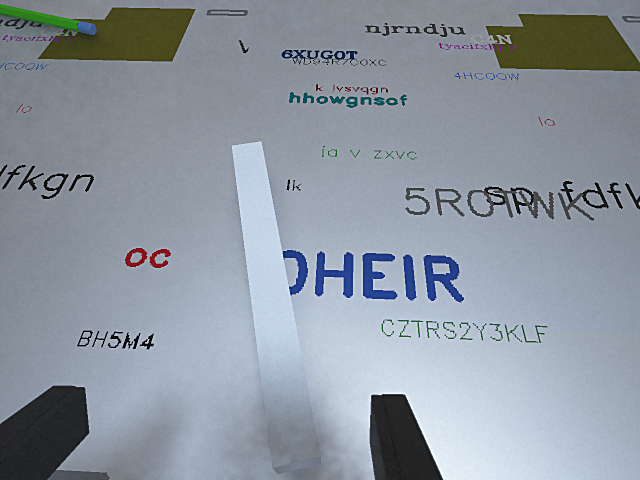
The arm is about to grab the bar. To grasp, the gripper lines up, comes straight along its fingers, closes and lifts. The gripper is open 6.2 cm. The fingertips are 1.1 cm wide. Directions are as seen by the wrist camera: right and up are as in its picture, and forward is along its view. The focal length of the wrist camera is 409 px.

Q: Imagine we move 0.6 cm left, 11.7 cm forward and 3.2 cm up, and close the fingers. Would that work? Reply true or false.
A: true
